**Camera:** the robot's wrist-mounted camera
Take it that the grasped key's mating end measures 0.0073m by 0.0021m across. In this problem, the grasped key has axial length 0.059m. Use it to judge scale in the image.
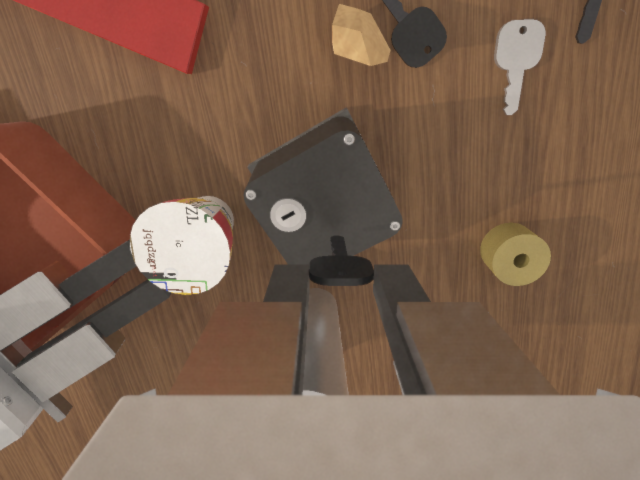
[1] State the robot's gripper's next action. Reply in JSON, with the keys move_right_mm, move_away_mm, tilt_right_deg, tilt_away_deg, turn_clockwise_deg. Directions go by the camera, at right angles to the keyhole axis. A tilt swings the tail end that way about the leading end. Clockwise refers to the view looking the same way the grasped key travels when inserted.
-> {"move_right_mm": -25.2, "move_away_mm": -10.2, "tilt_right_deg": 1, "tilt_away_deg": 10, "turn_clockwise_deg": -30}
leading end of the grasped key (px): [336, 237]
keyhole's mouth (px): [288, 215]
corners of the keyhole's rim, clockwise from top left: [280, 217], [293, 210], [295, 214], [283, 220]
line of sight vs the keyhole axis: 24°
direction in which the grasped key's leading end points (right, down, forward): [0.00, -0.29, 0.96]
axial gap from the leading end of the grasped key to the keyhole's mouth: 0.0046 m
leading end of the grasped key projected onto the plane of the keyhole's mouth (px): [336, 233]
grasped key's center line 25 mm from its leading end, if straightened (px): [339, 261]
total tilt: 10°
